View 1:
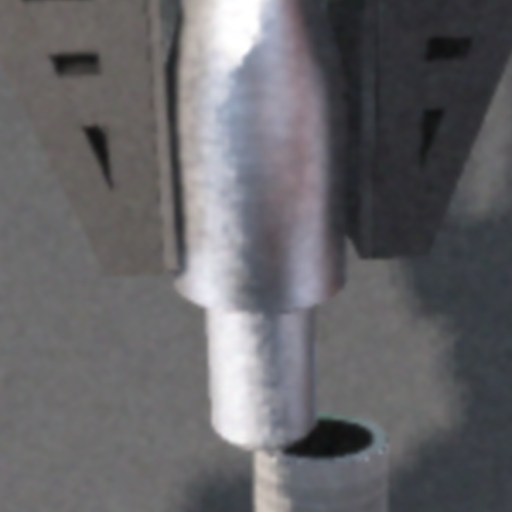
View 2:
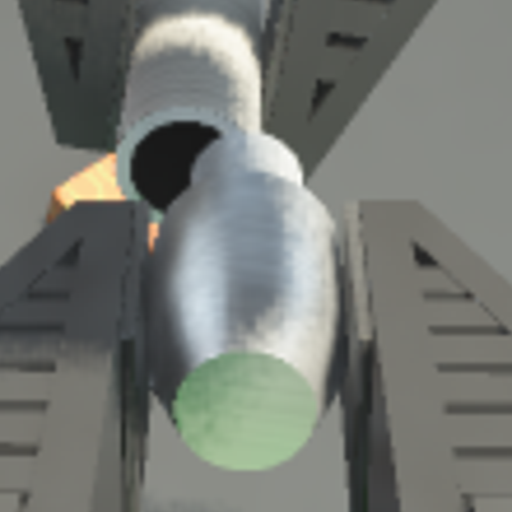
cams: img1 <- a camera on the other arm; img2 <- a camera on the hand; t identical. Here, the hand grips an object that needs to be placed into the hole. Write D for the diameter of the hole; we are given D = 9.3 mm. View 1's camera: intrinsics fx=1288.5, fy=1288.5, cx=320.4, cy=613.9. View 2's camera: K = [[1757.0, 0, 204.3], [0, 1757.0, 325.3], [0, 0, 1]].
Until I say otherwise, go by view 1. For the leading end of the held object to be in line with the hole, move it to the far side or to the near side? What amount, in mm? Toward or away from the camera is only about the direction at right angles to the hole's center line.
1 mm to the far side
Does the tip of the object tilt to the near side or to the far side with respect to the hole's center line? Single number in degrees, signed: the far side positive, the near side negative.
6
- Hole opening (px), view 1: (320, 438)
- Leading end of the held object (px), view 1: (264, 434)
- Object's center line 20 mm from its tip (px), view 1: (258, 203)
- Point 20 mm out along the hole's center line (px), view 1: (321, 202)
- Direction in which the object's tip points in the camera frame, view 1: [0.00, 0.81, 0.59]
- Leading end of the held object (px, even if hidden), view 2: (246, 176)
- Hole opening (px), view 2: (186, 170)
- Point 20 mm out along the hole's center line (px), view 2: (172, 312)
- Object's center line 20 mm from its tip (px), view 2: (246, 293)
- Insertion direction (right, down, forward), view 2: [0.04, -0.58, 0.81]
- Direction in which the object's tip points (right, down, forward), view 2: [0.02, -0.49, 0.87]
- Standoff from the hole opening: 1 mm
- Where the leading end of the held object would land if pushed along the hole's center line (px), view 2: (246, 171)
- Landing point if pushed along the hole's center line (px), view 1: (265, 441)
